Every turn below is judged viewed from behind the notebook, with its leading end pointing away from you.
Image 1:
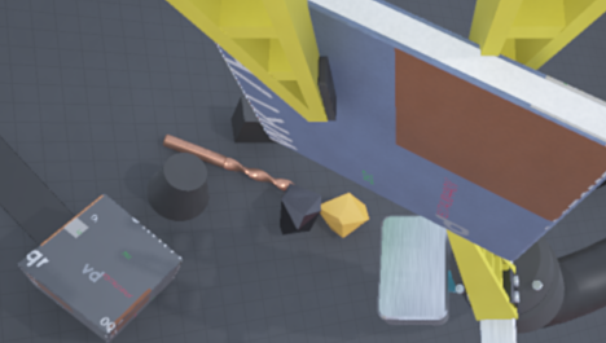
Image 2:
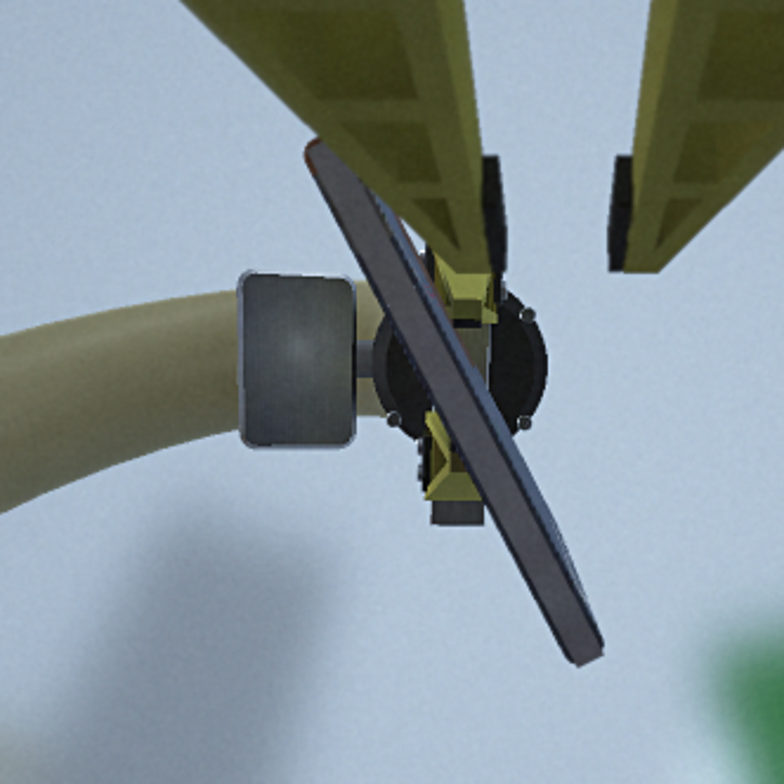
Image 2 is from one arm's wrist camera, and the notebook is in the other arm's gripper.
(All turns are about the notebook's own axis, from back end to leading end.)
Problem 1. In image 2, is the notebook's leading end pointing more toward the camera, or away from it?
Toward

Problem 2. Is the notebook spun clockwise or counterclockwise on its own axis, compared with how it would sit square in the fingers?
Clockwise
